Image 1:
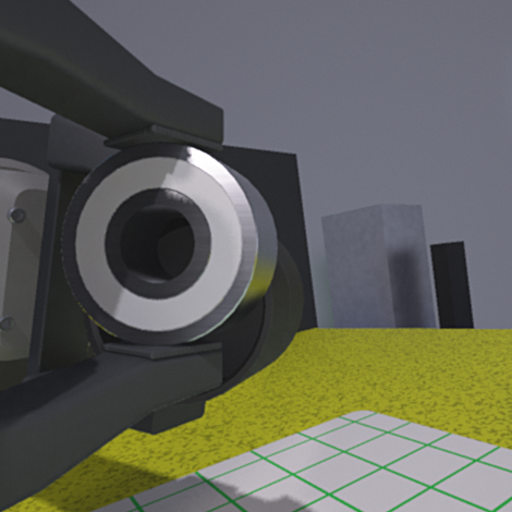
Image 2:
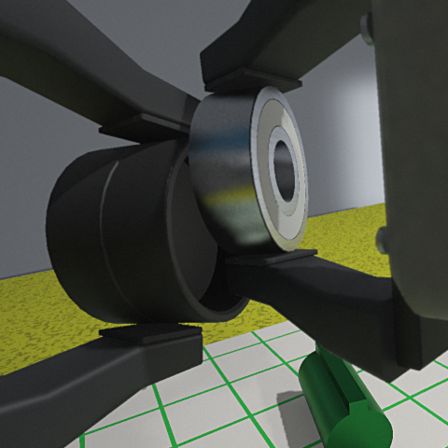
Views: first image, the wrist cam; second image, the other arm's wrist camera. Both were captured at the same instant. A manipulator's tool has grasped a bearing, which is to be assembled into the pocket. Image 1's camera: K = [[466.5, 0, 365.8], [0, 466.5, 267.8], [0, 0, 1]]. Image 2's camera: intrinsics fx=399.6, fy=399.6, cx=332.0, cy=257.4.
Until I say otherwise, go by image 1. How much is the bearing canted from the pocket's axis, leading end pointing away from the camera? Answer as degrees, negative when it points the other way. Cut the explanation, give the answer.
+0.9

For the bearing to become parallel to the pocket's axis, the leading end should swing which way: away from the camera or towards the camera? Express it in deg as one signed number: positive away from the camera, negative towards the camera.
-0.9

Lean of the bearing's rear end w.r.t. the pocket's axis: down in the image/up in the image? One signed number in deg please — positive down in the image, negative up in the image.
0.0

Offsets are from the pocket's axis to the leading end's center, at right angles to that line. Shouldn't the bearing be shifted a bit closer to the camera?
No

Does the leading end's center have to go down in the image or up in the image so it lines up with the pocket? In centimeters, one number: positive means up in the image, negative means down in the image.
-1.47

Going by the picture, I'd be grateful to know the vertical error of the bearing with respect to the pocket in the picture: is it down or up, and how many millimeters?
Up, 14.7 mm

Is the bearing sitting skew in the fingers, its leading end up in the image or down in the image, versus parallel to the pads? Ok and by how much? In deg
0.0°

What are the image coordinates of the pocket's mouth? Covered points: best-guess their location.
(175, 305)

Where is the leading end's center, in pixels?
(189, 248)

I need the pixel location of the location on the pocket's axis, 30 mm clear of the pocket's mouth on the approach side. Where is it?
(97, 315)

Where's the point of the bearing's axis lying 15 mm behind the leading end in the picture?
(158, 243)

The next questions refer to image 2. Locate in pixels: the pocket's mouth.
(224, 230)

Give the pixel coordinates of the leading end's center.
(234, 177)

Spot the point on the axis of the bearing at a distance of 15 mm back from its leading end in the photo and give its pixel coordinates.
(282, 172)

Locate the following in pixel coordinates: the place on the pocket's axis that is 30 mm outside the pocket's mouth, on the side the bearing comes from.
(326, 222)

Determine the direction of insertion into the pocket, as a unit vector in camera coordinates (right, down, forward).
[-0.97, 0.05, 0.24]

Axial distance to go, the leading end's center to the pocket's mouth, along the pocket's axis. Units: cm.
0.23 cm

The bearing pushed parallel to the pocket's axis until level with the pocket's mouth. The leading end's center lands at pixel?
(226, 178)

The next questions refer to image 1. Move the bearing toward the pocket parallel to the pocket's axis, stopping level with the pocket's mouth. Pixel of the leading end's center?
(194, 248)
